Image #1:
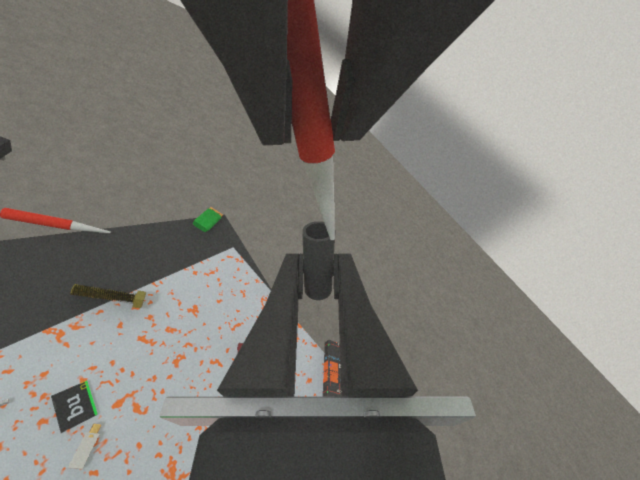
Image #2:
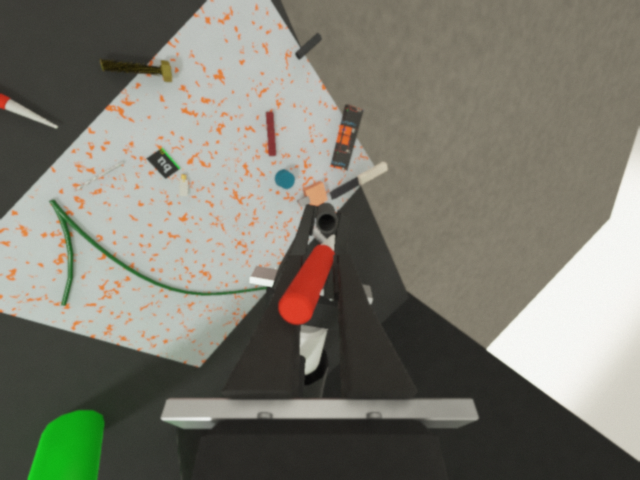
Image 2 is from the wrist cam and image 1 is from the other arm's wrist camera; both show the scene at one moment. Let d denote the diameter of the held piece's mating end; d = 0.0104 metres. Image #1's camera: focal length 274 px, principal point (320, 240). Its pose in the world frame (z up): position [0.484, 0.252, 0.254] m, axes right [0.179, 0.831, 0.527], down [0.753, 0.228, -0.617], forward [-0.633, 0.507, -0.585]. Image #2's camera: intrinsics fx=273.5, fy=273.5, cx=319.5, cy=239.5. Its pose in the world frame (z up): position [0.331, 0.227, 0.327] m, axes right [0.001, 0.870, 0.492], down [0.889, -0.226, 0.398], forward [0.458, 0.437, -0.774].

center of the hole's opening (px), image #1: (318, 230)
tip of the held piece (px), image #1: (332, 238)
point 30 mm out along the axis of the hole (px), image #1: (319, 167)
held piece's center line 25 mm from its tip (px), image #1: (323, 186)
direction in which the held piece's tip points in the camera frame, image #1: [0.17, 0.74, 0.65]
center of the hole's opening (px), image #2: (326, 222)
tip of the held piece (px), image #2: (333, 236)
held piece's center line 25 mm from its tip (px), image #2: (327, 247)
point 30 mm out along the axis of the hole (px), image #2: (327, 234)
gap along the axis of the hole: 2 mm
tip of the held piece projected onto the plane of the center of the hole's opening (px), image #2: (333, 235)
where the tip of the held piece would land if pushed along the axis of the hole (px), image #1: (332, 242)
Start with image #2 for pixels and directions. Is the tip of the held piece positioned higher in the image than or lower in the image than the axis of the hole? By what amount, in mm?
9 mm lower
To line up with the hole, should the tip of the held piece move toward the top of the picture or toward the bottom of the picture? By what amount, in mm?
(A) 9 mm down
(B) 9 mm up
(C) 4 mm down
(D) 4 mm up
B
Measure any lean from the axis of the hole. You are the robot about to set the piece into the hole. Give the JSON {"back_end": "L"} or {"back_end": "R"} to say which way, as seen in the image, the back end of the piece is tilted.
{"back_end": "L"}
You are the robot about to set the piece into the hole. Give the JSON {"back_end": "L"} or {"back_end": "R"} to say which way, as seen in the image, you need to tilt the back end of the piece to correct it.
{"back_end": "R"}
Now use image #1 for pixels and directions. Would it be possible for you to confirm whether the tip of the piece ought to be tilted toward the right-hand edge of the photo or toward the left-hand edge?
It ought to be tilted toward the left-hand edge.
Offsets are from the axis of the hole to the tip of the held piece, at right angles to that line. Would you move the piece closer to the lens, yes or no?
No
